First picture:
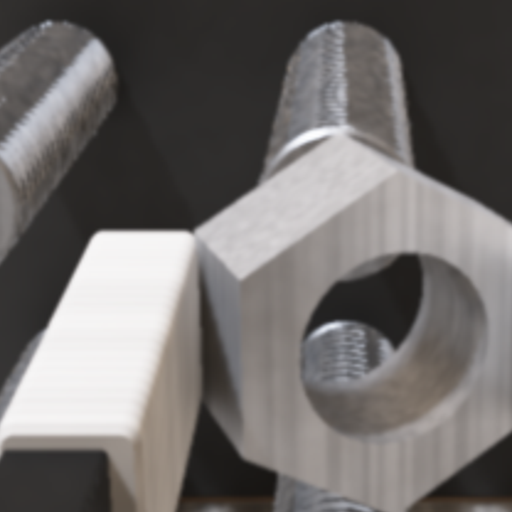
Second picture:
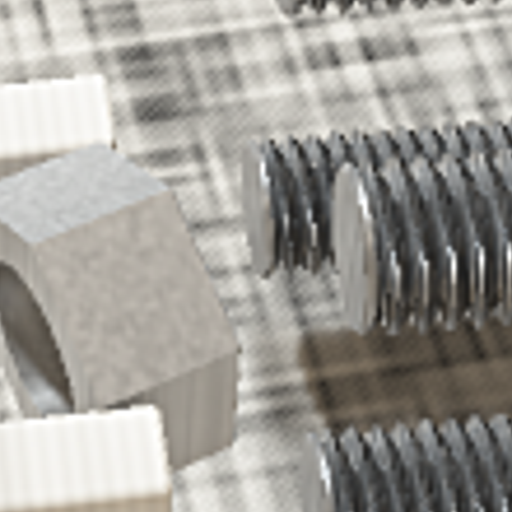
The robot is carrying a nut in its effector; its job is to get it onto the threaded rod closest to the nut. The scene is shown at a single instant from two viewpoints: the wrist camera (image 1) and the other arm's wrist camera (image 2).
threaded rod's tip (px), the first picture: (338, 206)
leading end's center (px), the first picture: (338, 295)
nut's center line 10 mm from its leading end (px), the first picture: (379, 334)
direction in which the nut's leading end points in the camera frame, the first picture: [-0.36, -0.28, 0.89]
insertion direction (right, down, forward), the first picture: [0.00, -0.28, 0.96]
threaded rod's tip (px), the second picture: (347, 249)
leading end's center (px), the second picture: (168, 290)
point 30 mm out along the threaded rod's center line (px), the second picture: (13, 277)
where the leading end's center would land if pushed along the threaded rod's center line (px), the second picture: (345, 275)
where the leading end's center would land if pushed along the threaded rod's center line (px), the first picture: (340, 242)

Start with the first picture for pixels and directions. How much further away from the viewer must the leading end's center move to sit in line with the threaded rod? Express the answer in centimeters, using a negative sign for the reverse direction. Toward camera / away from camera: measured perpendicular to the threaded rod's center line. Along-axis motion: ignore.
-0.4

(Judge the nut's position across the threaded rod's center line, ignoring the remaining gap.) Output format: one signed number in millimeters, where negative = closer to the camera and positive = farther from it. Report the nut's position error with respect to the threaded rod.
4

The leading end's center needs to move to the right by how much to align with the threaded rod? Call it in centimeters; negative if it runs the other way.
0.0
